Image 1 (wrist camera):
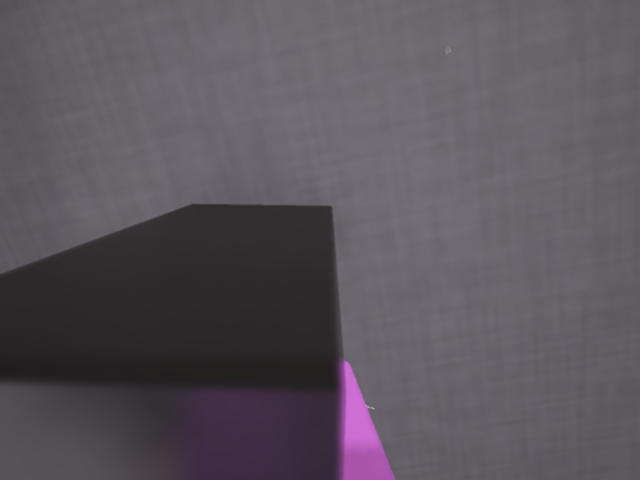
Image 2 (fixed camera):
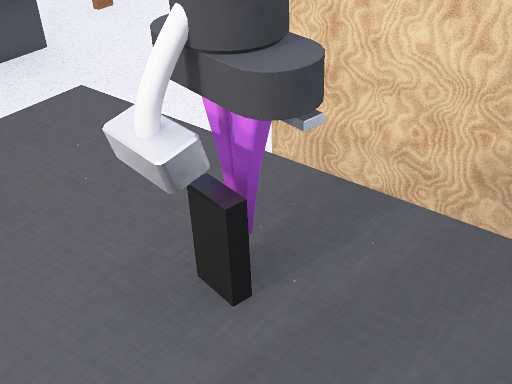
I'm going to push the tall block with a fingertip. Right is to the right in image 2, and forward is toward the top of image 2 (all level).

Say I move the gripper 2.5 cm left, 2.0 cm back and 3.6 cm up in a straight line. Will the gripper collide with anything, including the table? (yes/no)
yes
